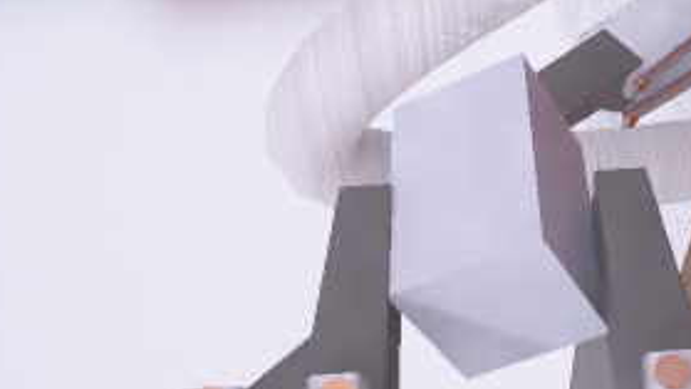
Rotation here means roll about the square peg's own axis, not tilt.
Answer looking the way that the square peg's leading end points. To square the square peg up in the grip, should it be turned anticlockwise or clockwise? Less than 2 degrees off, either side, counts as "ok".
Clockwise
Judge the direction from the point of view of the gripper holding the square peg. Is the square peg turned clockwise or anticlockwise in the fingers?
Anticlockwise
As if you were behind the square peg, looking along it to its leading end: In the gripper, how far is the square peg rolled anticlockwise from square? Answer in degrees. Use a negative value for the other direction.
24
